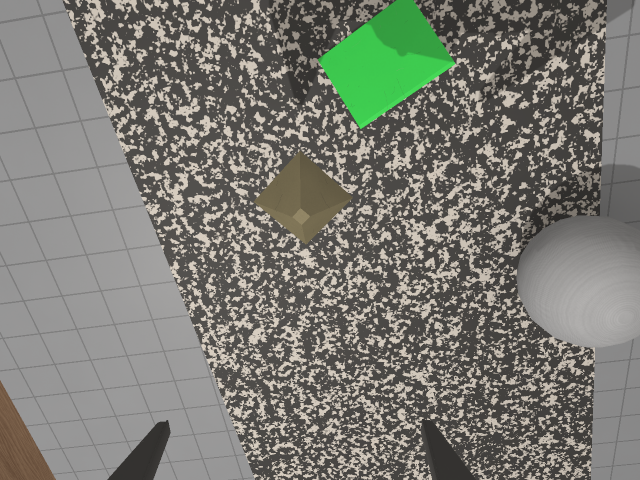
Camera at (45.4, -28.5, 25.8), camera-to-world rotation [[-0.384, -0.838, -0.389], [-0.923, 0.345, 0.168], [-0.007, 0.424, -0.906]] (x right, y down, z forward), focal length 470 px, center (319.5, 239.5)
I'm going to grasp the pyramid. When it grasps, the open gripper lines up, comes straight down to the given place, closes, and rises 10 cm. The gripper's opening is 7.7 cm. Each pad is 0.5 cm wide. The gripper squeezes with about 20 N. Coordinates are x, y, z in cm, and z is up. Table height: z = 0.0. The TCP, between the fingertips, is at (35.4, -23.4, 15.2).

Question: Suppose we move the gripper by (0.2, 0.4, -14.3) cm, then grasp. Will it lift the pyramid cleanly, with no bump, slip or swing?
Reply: No.
